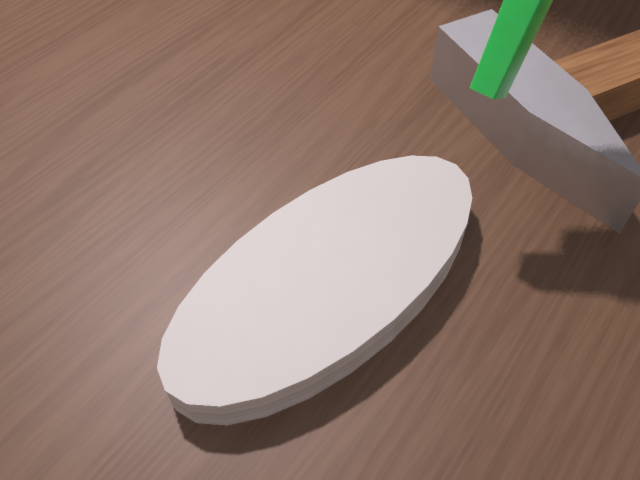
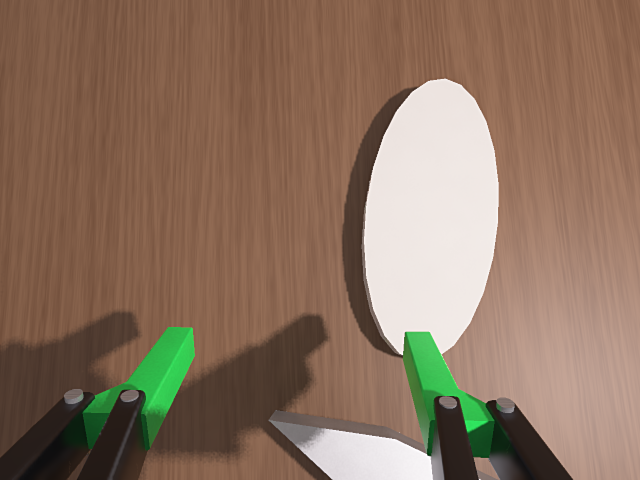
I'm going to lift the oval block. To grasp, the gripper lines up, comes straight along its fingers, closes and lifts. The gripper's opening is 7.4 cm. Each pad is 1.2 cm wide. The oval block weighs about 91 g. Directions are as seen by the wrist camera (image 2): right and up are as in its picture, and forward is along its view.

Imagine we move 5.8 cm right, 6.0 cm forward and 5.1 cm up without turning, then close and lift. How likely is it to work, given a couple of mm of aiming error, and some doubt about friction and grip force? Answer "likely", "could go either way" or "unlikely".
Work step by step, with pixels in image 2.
Open fingertips: [348, 207] and [505, 210]
Their height above the table: 0.9 cm
Way in: clear.
The fingers overlap it by 1.1 cm from their tips.
Width at the pads: 6.0 cm
Once gripped, the pads press on it head-on.
Weight: about 91 g
Center of mass: [428, 216]
The pads can hold that.
Answer: likely
